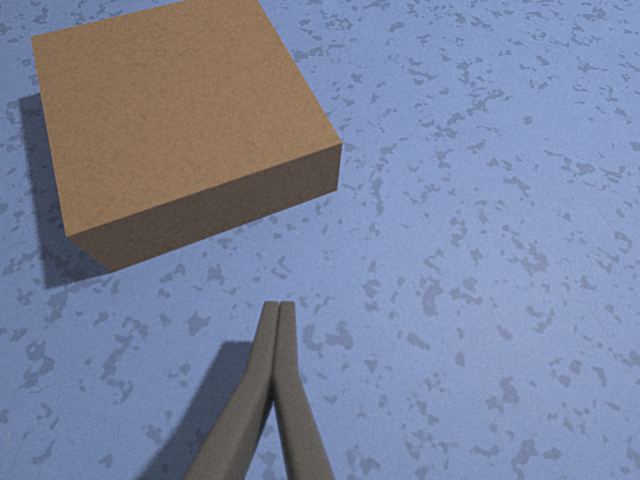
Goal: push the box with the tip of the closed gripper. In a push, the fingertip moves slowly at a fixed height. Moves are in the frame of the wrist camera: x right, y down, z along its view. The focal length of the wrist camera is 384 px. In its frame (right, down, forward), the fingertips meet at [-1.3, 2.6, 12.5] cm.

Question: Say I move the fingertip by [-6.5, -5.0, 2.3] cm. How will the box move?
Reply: It slides, and turns clockwise by about 20° (seen from above).

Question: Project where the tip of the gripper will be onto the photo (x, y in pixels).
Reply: [118, 176]

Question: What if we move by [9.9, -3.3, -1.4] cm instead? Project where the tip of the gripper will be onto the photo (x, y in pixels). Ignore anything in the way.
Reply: [617, 215]
